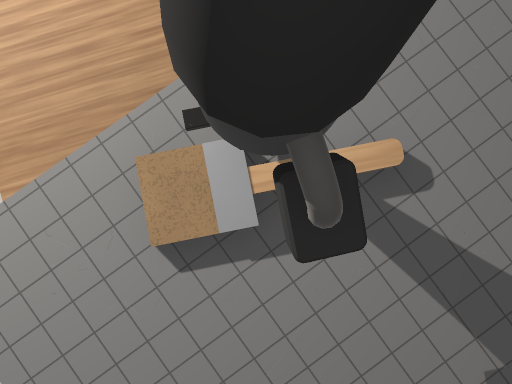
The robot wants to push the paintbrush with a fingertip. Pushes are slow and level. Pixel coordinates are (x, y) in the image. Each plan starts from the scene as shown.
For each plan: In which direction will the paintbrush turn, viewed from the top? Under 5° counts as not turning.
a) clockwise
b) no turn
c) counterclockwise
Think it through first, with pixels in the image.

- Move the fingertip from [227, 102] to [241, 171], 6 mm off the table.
Center of mass: [241, 182]
Looking along the push, its line passes 1 mm left of the center of mass.
That leaves almost no lever to turn it.
Answer: b

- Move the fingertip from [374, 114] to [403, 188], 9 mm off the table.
Center of mass: [241, 182]
Looking along the push, its line passes 99 mm left of the center of mass.
Pushing on the left turns it clockwise.
Answer: a

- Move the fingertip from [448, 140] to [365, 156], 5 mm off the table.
Center of mass: [241, 182]
Looking along the push, its line passes 1 mm right of the center of mass.
That leaves almost no lever to turn it.
Answer: b

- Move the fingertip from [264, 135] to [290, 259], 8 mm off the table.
Center of mass: [241, 182]
Looking along the push, its line passes 21 mm left of the center of mass.
Pushing on the left turns it clockwise.
Answer: a

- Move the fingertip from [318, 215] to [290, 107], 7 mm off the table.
Center of mass: [241, 182]
Looking along the push, its line passes 44 mm right of the center of mass.
Pushing on the right turns it counterclockwise.
Answer: c

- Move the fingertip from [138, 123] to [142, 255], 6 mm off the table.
Center of mass: [241, 182]
Looking along the push, its line passes 67 mm right of the center of mass.
Pushing on the right turns it counterclockwise.
Answer: c
